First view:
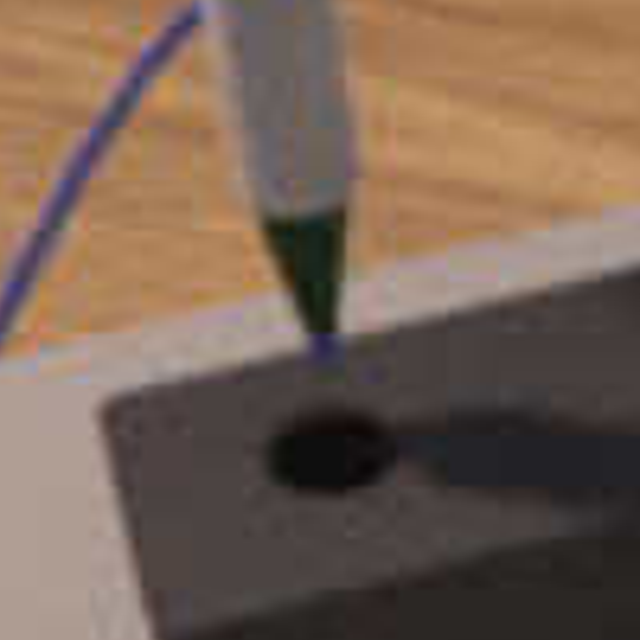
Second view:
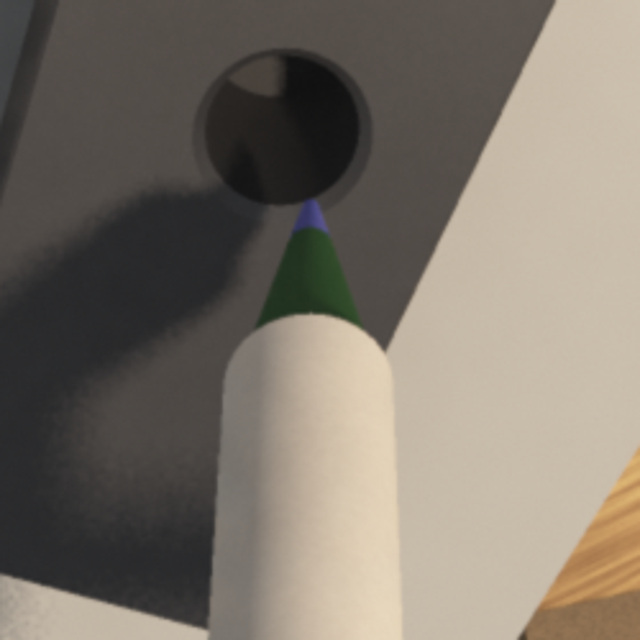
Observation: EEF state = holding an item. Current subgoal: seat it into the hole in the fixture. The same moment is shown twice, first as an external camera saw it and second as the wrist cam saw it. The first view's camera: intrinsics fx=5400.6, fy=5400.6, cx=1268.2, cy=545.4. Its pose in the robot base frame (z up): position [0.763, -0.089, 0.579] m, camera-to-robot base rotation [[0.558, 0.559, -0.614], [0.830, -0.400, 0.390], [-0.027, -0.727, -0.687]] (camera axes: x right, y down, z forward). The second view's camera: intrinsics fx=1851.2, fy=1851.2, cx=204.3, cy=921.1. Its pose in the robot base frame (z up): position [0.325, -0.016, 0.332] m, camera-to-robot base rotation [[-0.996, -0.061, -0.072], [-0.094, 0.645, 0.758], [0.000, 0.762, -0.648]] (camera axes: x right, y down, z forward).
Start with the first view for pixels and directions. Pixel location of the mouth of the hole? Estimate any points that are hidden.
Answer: (334, 445)
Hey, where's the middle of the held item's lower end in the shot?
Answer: (328, 371)
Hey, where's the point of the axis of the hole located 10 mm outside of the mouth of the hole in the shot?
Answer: (321, 381)
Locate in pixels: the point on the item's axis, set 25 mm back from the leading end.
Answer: (301, 209)
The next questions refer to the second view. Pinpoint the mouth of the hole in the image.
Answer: (282, 139)
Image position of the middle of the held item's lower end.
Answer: (310, 206)
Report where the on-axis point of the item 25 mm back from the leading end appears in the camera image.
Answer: (308, 356)
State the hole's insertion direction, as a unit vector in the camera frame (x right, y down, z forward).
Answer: [0.00, -0.76, 0.65]
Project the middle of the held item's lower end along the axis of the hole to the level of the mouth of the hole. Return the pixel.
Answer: (307, 161)
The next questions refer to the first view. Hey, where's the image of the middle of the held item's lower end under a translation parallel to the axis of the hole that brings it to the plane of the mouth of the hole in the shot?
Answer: (339, 426)
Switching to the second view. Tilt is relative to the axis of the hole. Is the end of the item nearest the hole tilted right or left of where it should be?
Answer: right
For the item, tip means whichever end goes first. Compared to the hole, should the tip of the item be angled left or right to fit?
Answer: Left.
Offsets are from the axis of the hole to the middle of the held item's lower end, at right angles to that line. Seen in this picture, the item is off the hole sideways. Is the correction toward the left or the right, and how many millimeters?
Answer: Toward the left, 2.3 mm
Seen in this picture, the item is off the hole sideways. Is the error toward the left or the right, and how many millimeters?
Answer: Toward the right, 2.3 mm
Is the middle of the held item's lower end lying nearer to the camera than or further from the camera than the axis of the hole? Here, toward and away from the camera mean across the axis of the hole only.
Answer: further
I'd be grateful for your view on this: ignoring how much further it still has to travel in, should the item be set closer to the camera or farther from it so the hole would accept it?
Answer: closer
